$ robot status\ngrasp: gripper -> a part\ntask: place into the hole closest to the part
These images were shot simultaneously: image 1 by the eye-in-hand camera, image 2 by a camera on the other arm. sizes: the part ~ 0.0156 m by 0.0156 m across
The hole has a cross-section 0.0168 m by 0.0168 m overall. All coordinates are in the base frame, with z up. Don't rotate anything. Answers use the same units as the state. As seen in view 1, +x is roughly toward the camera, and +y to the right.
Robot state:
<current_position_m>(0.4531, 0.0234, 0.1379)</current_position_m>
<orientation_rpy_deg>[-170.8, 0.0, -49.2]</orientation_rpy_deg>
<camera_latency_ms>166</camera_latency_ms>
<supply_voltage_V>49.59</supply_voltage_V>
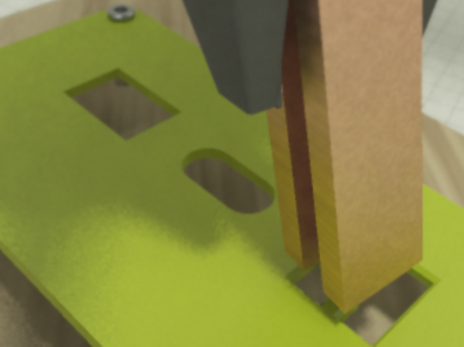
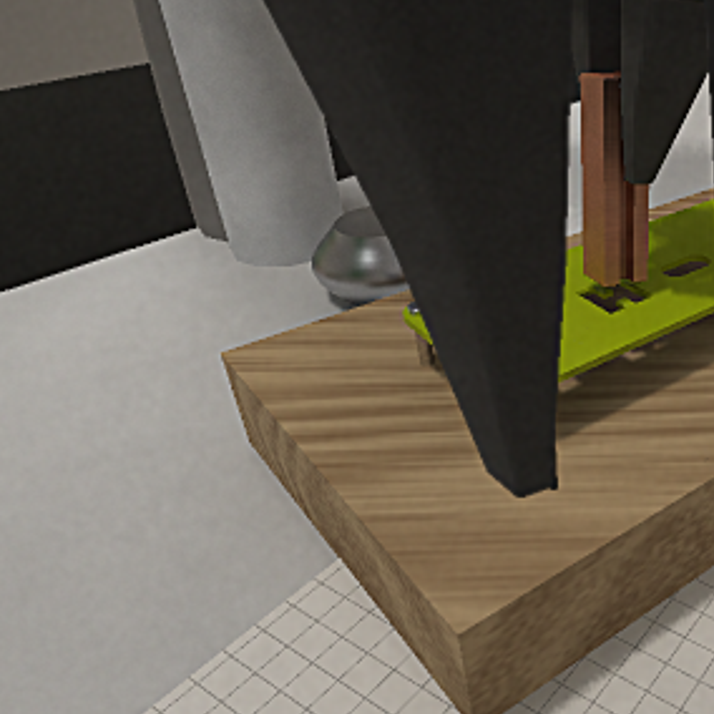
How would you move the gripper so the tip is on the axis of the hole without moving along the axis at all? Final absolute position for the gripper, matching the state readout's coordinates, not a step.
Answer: (0.4527, 0.0256, 0.1379)

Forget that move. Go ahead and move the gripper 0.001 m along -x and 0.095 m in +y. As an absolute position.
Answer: (0.4521, 0.1184, 0.1379)
